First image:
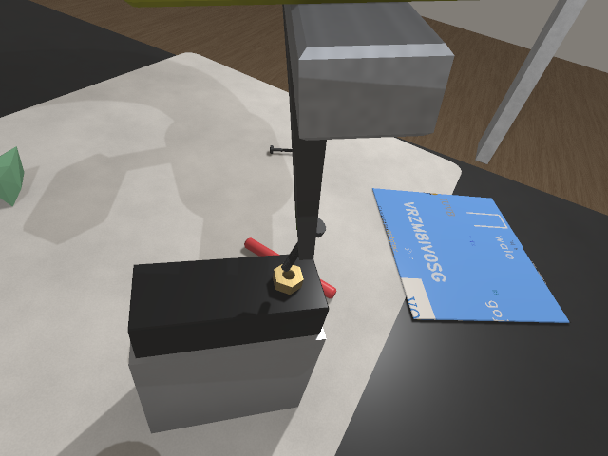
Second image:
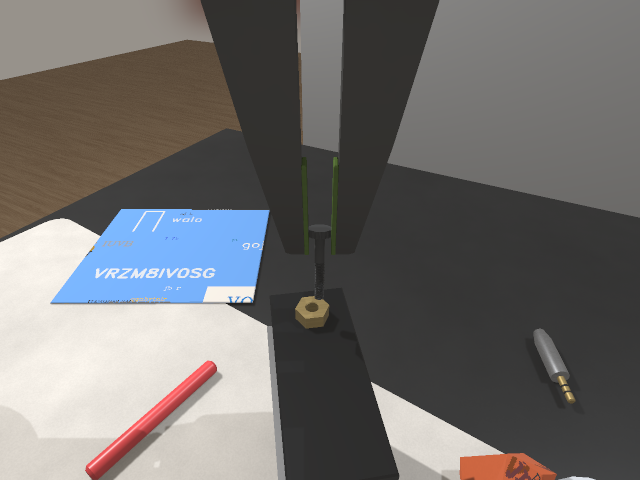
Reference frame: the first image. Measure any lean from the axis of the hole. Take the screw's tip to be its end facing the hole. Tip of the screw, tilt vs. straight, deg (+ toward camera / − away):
3°
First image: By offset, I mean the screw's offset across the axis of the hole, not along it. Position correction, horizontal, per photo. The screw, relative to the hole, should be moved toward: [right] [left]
Right
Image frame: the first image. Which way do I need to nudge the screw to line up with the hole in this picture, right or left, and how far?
Right, 2 mm
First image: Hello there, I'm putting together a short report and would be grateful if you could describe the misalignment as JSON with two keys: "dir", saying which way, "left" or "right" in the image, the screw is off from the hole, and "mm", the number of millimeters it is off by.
{"dir": "left", "mm": 2}
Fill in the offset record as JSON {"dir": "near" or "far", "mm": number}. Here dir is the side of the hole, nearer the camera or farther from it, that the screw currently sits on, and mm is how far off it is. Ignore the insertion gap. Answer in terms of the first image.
{"dir": "near", "mm": 3}
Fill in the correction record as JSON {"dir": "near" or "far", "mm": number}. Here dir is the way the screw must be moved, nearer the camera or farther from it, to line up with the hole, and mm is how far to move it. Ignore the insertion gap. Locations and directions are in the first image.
{"dir": "far", "mm": 3}
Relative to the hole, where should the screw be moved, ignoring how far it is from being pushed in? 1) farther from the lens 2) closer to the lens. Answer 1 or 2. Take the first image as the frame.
1
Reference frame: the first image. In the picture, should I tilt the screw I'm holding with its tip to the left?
No
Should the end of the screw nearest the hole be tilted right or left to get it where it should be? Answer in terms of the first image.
right
